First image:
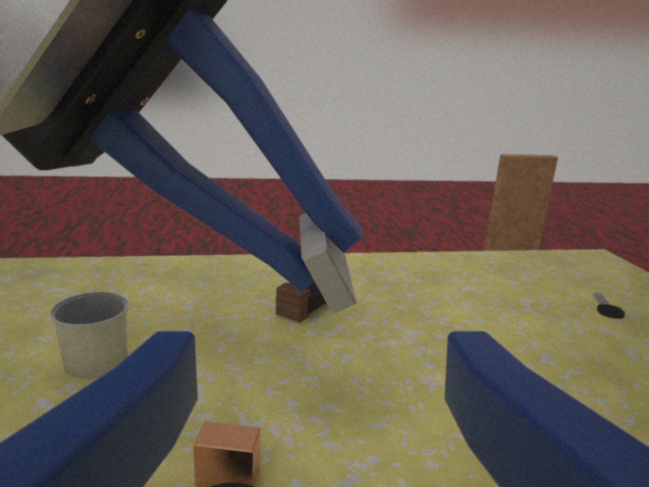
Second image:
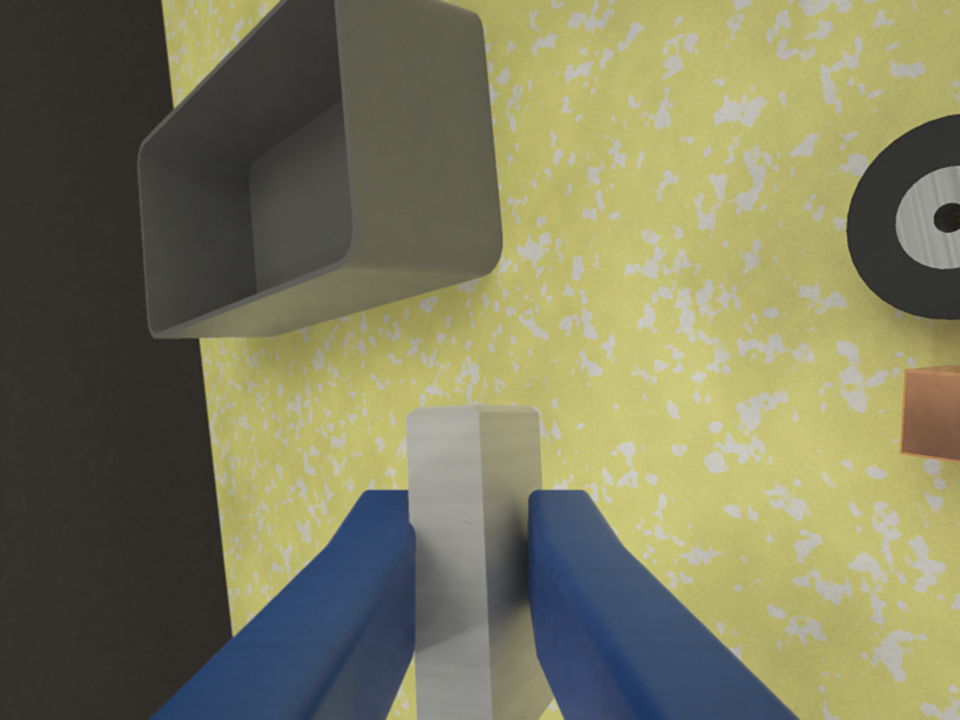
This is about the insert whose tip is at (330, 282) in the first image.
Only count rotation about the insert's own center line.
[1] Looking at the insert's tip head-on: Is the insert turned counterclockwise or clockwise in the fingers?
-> clockwise
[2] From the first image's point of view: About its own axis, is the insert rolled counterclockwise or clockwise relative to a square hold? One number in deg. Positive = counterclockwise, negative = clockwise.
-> -21
